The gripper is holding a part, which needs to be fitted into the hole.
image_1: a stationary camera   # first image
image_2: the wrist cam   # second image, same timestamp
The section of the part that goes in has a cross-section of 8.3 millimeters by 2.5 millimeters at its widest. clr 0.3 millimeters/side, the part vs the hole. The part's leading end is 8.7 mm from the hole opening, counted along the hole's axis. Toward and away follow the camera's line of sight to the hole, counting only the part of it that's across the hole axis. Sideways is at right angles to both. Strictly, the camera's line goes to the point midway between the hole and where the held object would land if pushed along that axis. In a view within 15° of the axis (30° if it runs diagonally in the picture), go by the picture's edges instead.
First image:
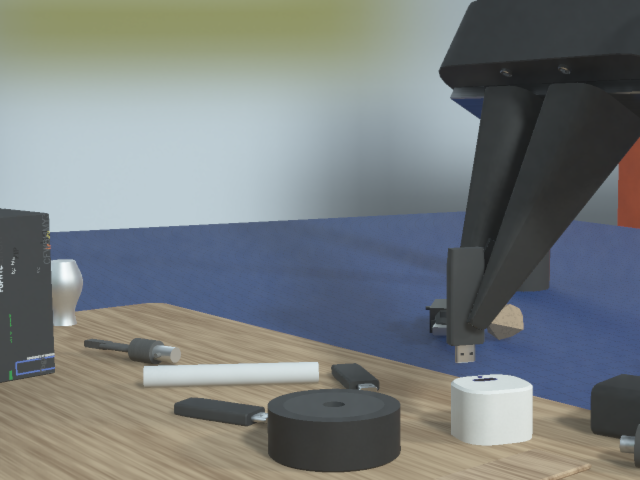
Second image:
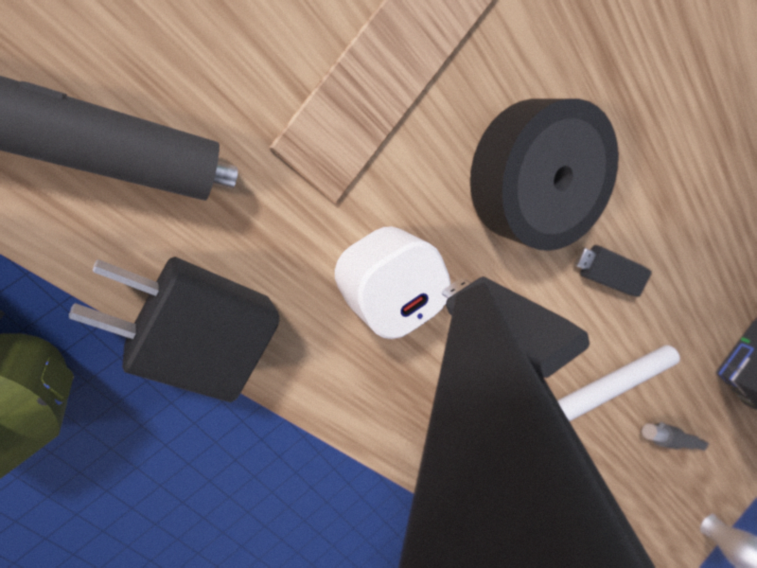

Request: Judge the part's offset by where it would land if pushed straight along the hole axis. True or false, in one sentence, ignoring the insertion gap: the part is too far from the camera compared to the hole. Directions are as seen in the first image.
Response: False, it is not too far from the camera.
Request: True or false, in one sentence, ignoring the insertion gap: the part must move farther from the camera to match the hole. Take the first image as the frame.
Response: True, it must move farther from the camera.
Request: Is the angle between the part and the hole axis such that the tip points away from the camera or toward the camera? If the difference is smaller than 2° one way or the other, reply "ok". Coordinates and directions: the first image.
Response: ok
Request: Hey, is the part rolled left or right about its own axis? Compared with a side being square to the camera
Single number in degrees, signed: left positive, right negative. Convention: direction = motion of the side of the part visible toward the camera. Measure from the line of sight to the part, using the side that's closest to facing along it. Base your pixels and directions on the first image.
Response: -24
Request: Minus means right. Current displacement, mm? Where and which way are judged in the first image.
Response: 7.5 mm
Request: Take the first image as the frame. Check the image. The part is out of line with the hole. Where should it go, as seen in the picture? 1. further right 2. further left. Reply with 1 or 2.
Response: 1
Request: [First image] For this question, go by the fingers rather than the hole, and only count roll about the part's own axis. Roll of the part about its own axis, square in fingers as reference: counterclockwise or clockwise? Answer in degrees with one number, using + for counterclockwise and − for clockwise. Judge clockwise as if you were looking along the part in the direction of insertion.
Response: -13
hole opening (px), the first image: (485, 379)
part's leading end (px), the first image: (465, 361)
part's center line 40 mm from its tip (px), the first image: (465, 258)
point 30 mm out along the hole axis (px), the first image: (485, 303)
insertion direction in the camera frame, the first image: [0.01, 0.99, 0.11]
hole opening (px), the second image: (414, 305)
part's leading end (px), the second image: (452, 286)
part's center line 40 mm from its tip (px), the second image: (552, 346)
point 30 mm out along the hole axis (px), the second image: (471, 348)
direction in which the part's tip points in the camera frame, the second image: [-0.41, -0.32, 0.85]
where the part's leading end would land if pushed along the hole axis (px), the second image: (437, 277)
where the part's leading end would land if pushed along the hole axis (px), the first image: (465, 383)
